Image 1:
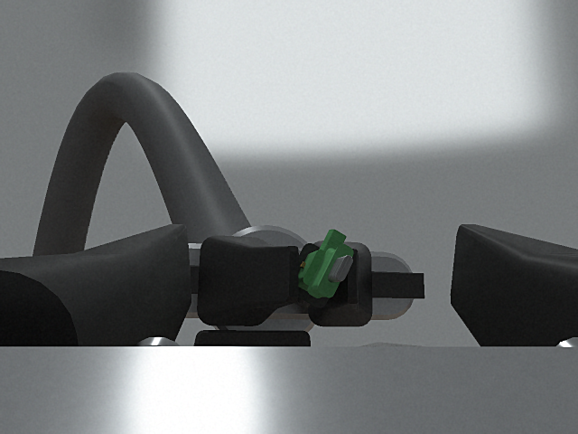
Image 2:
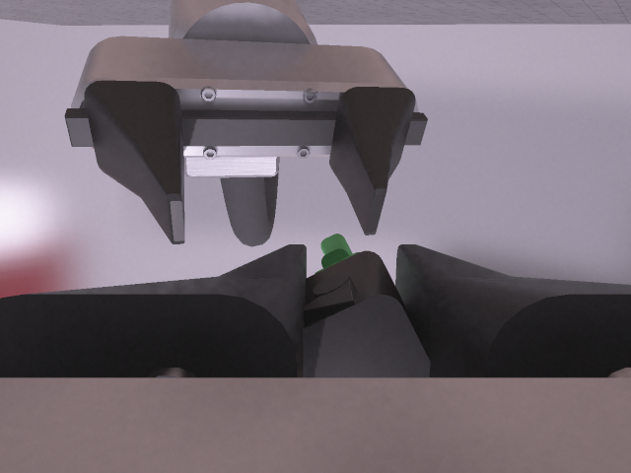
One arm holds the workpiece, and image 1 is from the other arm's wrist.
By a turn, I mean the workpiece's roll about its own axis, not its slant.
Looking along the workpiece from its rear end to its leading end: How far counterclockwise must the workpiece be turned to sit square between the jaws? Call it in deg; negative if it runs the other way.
-27
